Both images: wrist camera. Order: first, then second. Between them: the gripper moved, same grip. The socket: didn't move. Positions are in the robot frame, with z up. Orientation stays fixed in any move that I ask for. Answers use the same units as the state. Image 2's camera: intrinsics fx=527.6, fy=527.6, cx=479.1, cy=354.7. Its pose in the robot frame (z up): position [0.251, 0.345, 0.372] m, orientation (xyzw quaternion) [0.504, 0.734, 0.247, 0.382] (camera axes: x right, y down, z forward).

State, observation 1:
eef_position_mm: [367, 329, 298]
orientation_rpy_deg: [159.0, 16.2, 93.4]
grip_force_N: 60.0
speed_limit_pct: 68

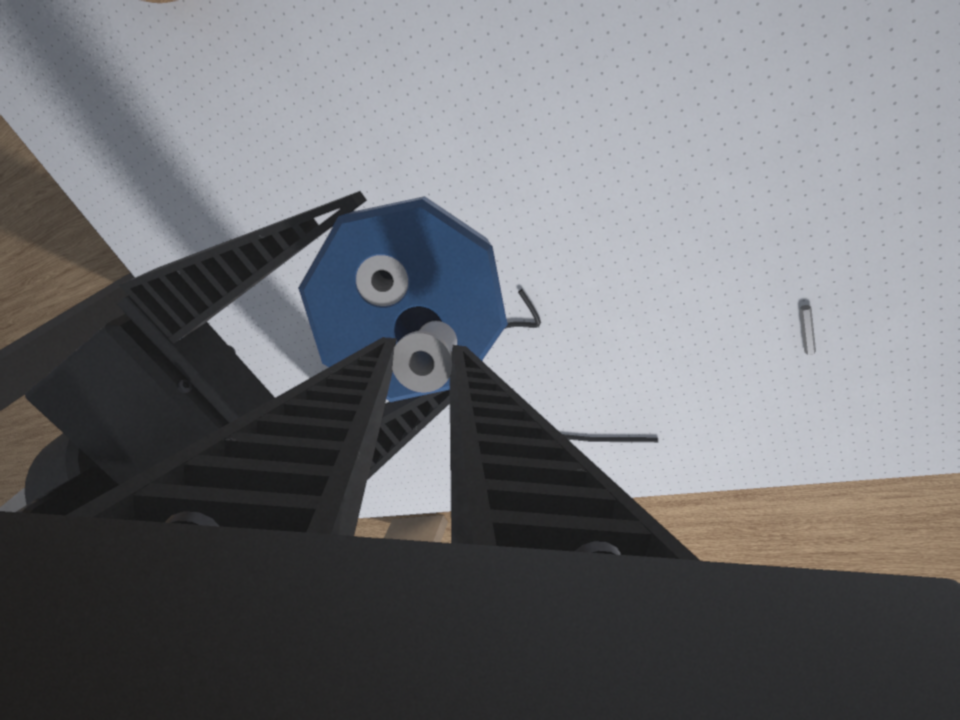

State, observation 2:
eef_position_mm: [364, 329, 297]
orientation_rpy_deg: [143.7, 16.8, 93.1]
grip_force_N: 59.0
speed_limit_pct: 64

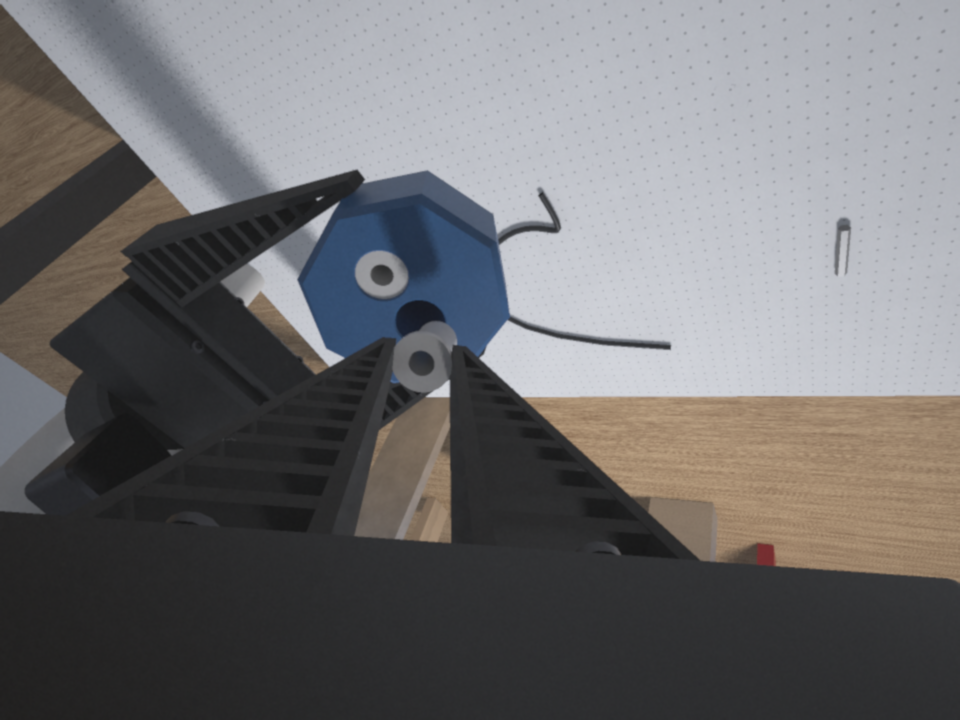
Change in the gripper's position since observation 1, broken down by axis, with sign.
[-3, 0, -1]
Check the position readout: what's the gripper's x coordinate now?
364
